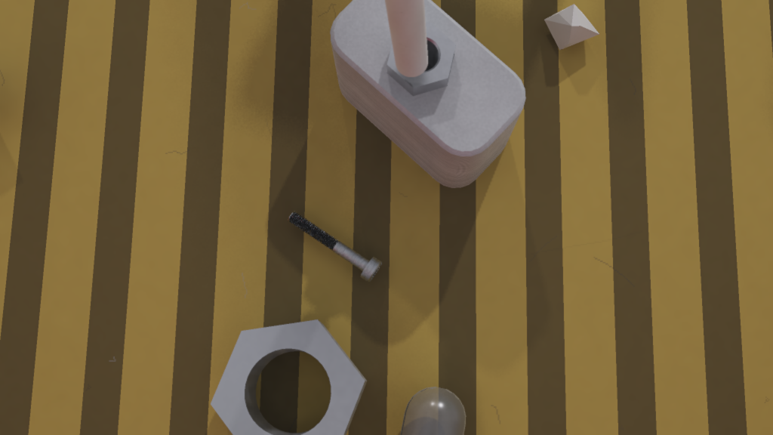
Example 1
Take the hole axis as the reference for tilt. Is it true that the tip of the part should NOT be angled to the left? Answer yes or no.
no
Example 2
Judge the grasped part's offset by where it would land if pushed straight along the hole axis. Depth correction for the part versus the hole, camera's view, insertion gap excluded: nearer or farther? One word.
farther
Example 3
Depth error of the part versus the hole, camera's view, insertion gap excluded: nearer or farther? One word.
nearer
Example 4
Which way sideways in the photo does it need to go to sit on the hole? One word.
right
